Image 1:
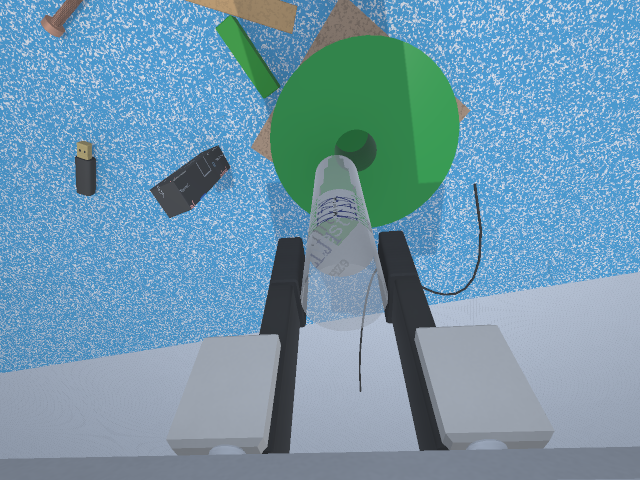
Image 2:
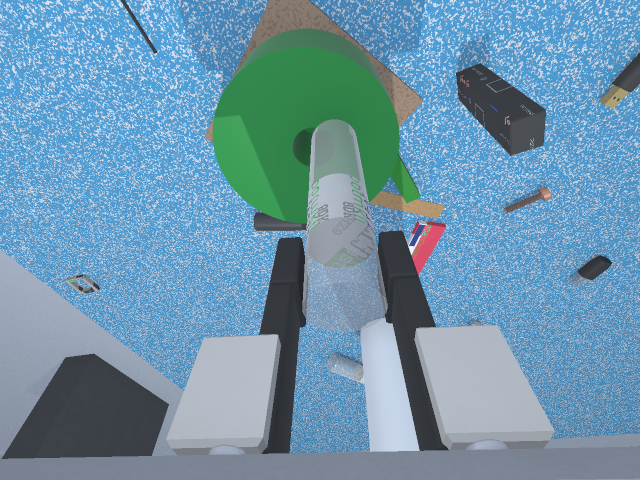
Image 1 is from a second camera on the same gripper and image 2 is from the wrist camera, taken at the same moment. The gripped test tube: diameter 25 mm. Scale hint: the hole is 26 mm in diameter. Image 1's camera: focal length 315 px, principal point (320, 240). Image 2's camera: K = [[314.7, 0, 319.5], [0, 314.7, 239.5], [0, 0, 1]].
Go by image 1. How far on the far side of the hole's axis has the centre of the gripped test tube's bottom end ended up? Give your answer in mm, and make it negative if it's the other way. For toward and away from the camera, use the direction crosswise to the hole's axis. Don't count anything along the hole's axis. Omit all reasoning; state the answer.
+8.4

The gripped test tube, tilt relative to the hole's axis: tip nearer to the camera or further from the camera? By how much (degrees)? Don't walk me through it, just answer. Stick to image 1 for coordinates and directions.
0°

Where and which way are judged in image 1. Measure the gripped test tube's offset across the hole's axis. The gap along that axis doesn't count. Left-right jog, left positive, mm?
-13.7 mm

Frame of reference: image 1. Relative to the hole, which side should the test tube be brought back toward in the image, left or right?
Right
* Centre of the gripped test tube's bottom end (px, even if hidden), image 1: (336, 175)
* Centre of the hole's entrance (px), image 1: (355, 151)
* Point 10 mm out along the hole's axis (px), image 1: (356, 155)
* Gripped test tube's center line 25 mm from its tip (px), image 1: (337, 190)
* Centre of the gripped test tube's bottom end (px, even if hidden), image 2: (333, 140)
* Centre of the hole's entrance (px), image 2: (313, 148)
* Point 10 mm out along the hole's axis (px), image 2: (313, 156)
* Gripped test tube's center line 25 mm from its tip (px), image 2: (335, 163)
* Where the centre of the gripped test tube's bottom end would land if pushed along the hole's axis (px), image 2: (333, 130)
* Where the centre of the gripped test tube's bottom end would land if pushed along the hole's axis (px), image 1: (335, 168)

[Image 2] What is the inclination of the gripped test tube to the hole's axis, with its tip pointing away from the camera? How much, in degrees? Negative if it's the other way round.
0
